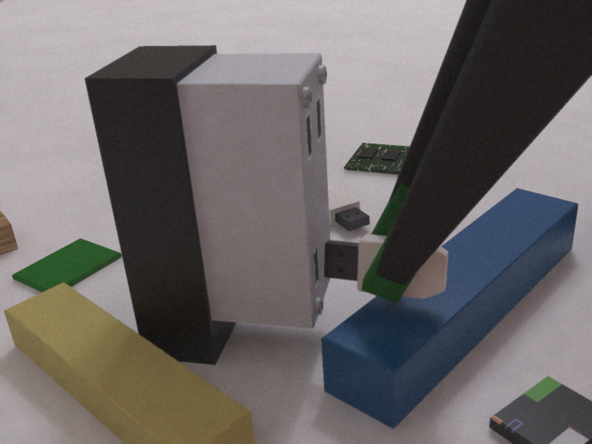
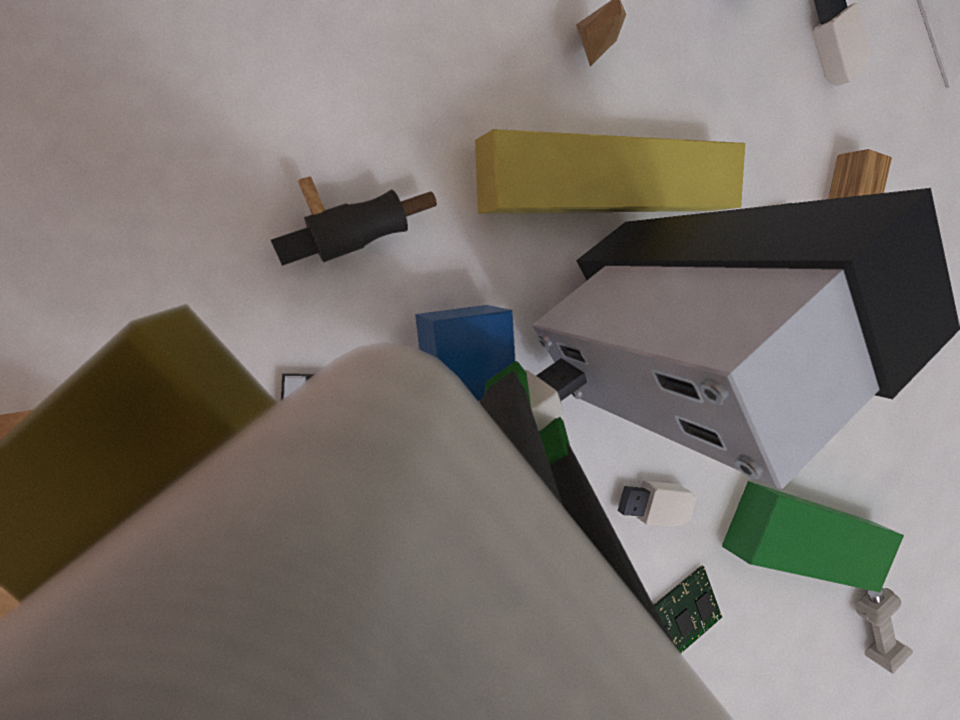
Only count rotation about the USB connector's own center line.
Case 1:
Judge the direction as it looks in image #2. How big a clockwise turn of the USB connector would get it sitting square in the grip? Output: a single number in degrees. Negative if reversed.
-26
